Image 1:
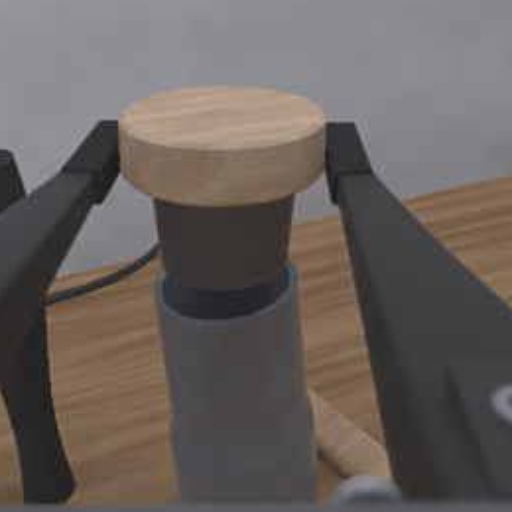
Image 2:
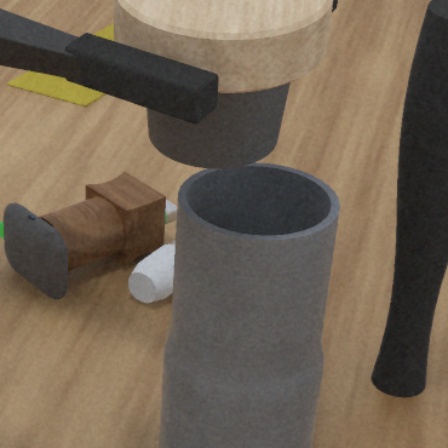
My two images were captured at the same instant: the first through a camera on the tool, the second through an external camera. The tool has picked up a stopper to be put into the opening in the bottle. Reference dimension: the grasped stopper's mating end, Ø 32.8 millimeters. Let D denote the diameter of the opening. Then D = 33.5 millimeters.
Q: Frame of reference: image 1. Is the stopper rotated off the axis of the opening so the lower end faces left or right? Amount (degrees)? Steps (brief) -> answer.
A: Lower end at (224, 257)
30 mm back along its center line: (223, 137)
If it were straight, that would be at (211, 139)
The difference has a component of 12.4 px right
At about 4.48 px/mm, that's 12.4 / 4.48 = 2.8 mm
Its tail end leans asin(2.8 / 30) = 5° that way, so its lower end points left
=> Left, 5 deg
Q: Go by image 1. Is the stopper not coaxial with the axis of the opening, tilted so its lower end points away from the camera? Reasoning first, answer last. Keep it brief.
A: Lower end at (224, 257)
30 mm back along its center line: (223, 137)
If it were straight, that would be at (211, 139)
The difference has a component of 1.8 px away from the camera
At about 1.59 px/mm, that's 1.8 / 1.59 = 1.1 mm
Its tail end leans asin(1.1 / 30) = 2° that way, so its lower end points towards the camera
=> No
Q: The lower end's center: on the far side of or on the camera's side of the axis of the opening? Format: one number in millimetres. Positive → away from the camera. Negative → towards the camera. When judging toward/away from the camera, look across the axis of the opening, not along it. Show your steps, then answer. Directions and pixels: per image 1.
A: Image 1: lower end at (224, 257), opening at (226, 280)
Image 2: lower end at (213, 133), opening at (258, 199)
Let g be the gap along the axis, d the offset away from image 1's camera, and s the offset to the right in image 1
s ≈ 0.4 mm
In image 1 it looks 5.3 mm out along the axis: 0.85 g + 0.53 d = 5.3
In image 2 it looks -11.7 mm across the axis (right is positive): 0.95 d - 0.32 s = -11.7
Solving: g = 13.8 mm, d = -12.2 mm
=> -12.2
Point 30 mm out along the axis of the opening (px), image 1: (214, 174)
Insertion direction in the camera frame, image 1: [0.07, 0.95, 0.31]
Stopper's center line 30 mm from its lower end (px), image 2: (221, 12)
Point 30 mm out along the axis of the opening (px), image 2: (270, 77)
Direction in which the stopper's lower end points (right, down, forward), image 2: [0.01, 0.76, 0.65]
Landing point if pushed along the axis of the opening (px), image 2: (209, 187)
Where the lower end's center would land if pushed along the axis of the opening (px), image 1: (230, 307)
